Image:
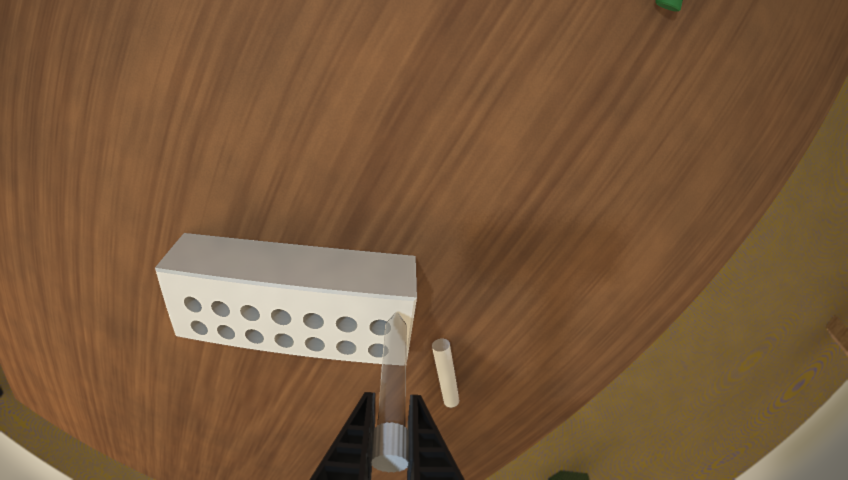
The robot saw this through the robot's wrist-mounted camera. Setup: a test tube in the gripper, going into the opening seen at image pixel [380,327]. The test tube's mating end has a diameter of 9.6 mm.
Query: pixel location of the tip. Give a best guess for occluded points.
(396, 314)
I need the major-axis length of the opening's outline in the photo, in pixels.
22
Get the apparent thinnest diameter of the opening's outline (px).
16
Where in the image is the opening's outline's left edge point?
(369, 327)
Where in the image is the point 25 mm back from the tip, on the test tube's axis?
(394, 352)
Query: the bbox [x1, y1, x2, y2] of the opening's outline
[369, 319, 391, 335]
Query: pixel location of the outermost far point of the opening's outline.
(379, 335)
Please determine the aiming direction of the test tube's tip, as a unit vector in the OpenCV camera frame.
[-0.02, -0.48, 0.88]
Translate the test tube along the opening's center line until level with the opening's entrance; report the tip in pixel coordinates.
(396, 310)
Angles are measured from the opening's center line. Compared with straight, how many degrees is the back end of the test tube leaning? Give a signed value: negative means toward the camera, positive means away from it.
-2°
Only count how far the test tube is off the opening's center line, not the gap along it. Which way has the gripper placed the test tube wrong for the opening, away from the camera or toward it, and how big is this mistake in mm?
Toward the camera, 11.4 mm.
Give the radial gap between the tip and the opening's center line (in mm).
13.6
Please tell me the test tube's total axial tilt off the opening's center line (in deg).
2
